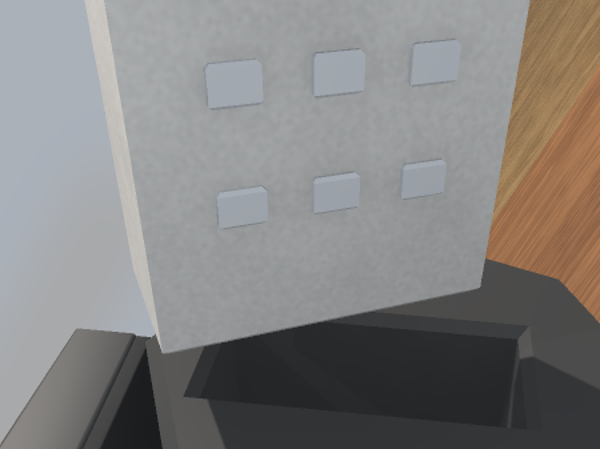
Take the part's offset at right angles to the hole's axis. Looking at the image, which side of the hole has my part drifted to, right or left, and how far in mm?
Left, 8 mm

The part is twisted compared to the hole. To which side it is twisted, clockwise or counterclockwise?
Counterclockwise

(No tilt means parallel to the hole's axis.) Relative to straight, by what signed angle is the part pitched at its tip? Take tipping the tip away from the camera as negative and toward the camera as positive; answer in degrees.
-2°

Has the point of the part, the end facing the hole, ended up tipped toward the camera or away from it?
Away from it
